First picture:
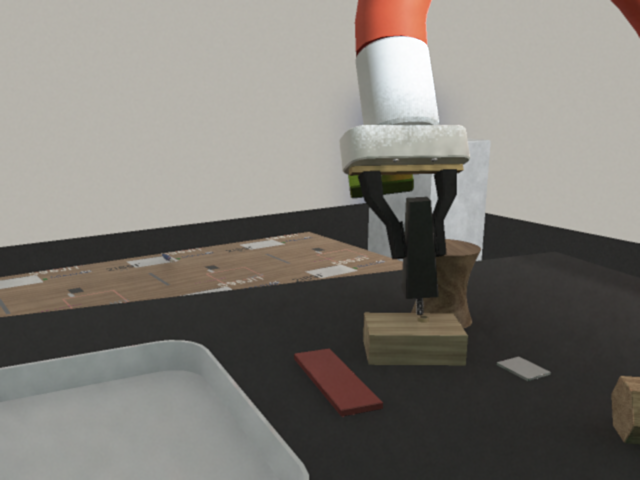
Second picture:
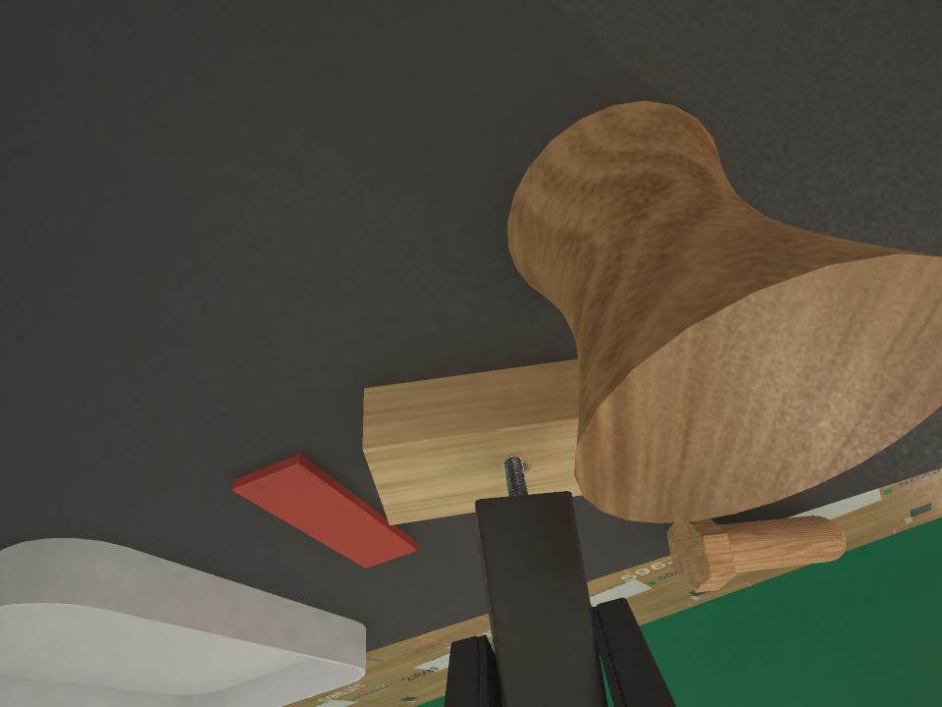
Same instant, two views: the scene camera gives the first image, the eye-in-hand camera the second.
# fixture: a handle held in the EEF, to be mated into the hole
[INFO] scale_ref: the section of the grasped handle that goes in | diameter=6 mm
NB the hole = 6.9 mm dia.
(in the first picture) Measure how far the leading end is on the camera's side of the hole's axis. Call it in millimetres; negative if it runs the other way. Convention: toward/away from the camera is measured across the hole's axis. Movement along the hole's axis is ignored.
-5
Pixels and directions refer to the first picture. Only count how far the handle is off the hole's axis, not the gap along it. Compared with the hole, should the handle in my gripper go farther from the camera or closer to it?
It should go closer to the camera.
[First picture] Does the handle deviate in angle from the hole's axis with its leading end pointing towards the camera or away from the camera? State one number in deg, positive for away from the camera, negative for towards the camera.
2
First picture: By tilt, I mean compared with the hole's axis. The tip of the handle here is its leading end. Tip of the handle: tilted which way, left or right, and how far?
4° to the right
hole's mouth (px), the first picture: (423,316)
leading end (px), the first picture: (419,314)
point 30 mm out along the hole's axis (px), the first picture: (425,282)
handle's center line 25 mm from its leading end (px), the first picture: (419,285)
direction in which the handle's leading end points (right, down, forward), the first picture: [0.05, 0.97, 0.25]
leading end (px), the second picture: (512,460)
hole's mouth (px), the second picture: (517,468)
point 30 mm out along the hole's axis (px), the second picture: (540,559)
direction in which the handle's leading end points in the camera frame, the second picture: [-0.08, -0.71, 0.70]
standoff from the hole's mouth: 0 mm
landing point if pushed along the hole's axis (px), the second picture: (512,459)
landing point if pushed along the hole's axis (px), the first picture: (419,314)
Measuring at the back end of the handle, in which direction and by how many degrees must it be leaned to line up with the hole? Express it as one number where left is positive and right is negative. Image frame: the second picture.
-4°
